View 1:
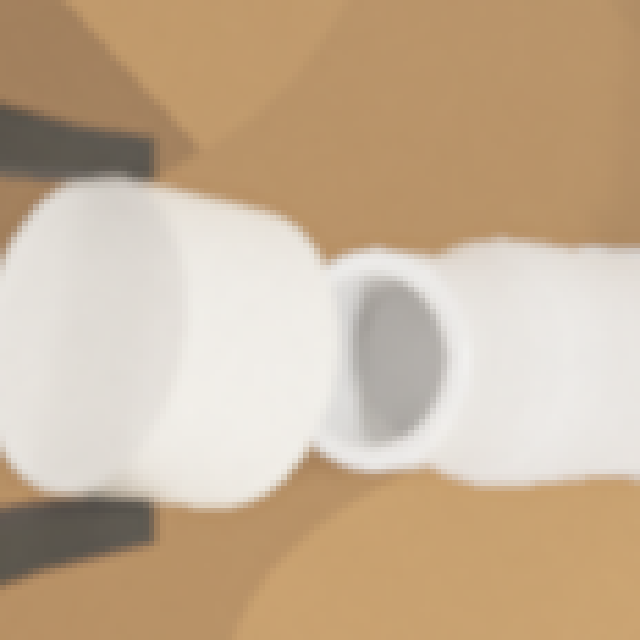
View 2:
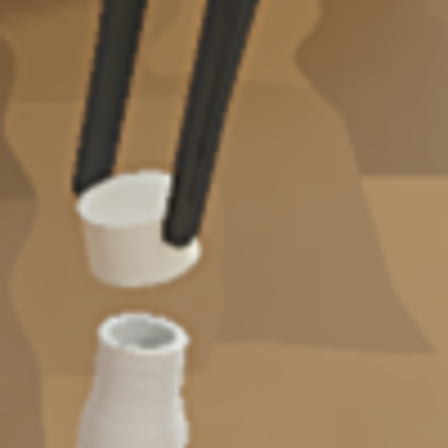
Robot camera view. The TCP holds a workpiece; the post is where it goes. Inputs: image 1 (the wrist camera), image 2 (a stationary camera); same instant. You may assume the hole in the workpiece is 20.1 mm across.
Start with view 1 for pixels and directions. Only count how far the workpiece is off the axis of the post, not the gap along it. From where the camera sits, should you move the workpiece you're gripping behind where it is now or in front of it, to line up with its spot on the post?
In front
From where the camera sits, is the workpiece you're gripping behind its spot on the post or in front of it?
Behind
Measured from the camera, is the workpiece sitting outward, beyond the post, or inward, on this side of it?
Outward
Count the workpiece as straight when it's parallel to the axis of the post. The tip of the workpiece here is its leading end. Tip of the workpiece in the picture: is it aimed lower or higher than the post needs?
lower
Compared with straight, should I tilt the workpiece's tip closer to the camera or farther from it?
Farther from the camera.
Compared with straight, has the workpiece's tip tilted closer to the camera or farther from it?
Closer to the camera.
